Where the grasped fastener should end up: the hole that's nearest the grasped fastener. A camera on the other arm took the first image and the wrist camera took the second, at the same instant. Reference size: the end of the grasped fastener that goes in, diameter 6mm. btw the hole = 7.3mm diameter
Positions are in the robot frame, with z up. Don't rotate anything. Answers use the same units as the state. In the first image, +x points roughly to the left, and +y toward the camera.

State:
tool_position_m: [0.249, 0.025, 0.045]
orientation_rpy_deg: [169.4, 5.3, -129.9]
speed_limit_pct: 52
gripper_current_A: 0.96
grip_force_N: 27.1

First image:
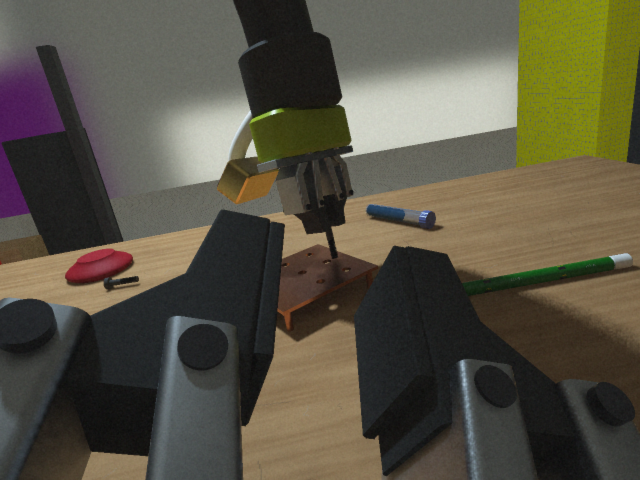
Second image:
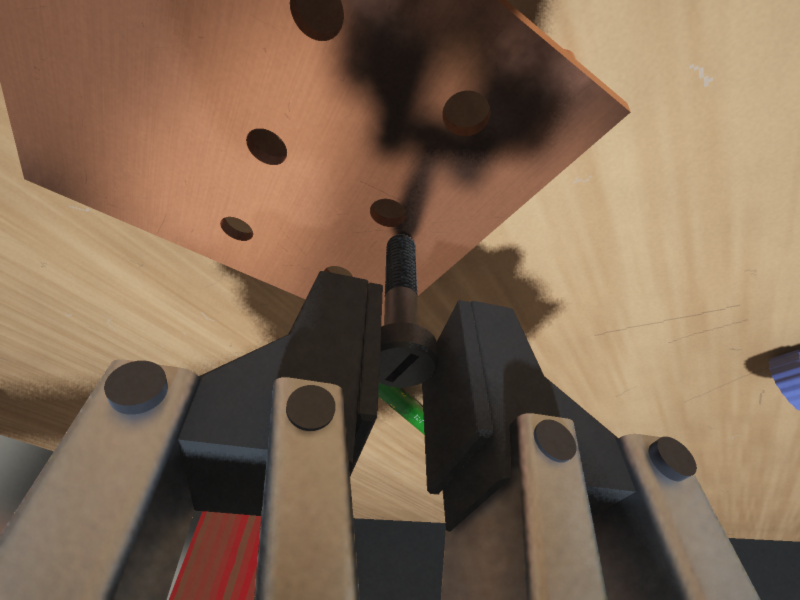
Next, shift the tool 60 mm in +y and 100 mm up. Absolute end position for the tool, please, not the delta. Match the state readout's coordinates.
[0.249, 0.085, 0.145]
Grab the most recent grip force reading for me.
27.1 N
